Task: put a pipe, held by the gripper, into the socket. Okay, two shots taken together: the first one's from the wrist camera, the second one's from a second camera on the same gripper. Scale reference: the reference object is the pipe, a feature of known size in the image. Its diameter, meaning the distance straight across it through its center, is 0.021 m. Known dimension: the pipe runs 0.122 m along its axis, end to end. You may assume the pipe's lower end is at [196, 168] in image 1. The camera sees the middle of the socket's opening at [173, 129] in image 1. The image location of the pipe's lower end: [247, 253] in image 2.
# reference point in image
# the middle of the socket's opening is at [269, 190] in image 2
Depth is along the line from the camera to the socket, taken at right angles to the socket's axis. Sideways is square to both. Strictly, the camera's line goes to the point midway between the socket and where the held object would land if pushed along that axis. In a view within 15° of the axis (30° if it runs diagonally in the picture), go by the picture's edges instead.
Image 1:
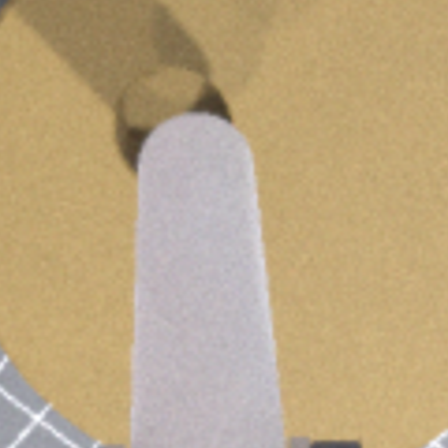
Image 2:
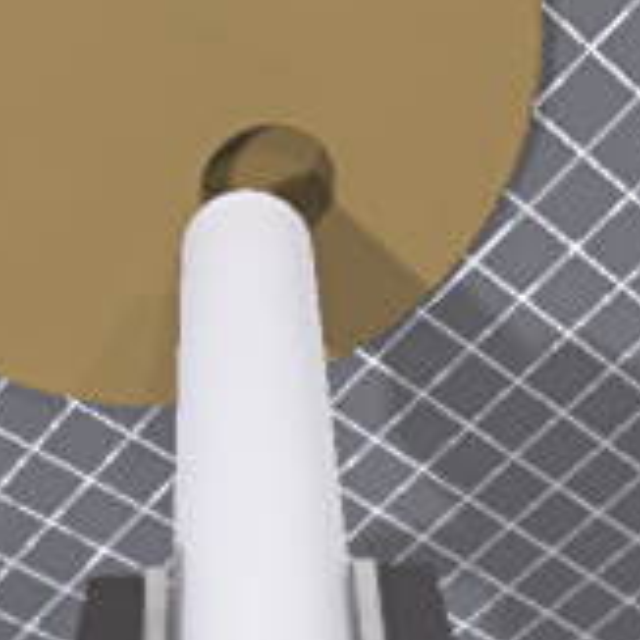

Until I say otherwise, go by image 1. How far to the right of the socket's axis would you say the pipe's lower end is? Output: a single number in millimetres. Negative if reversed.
6.5
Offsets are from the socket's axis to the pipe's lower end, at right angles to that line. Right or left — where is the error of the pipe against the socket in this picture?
Right
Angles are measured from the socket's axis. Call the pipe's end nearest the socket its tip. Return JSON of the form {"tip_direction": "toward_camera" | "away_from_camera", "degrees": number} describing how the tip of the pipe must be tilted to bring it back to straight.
{"tip_direction": "away_from_camera", "degrees": 5.8}
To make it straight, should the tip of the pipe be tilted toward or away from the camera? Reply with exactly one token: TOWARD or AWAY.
AWAY
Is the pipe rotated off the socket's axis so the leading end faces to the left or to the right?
left
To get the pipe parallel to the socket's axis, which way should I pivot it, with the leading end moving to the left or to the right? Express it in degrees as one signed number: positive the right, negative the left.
8.4
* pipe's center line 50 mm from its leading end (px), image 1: [201, 304]
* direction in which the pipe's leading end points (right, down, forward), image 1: [-0.04, -0.63, 0.78]
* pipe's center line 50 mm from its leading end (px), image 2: [253, 406]
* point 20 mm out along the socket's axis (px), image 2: [285, 254]
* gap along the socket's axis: 21.3 mm
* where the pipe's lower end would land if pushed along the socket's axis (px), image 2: [232, 185]
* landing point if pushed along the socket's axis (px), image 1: [205, 137]
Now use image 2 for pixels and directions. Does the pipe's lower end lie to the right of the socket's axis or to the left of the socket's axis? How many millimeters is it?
left, 6.0 mm
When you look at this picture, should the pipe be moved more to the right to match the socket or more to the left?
right
